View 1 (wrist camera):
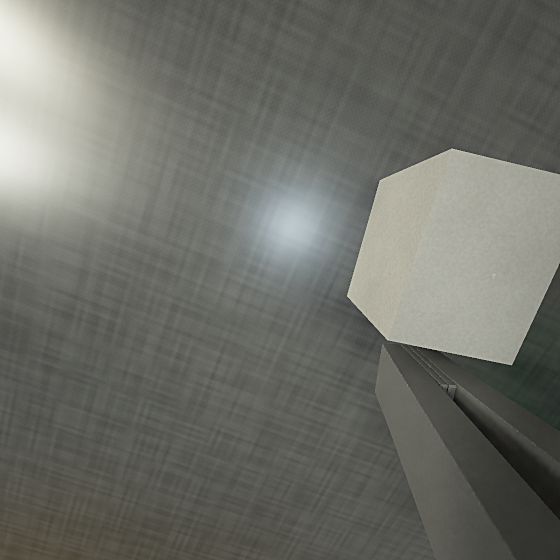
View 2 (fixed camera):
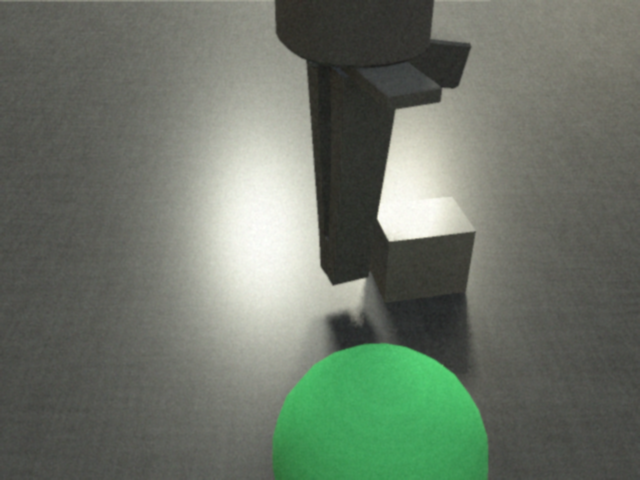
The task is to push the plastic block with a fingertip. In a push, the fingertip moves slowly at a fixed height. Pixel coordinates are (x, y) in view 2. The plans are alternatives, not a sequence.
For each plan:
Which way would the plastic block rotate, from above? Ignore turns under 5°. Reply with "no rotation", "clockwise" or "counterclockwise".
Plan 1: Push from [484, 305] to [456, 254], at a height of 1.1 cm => counterclockwise
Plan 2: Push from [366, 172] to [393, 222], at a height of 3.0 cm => counterclockwise
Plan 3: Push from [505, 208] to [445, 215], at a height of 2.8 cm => counterclockwise
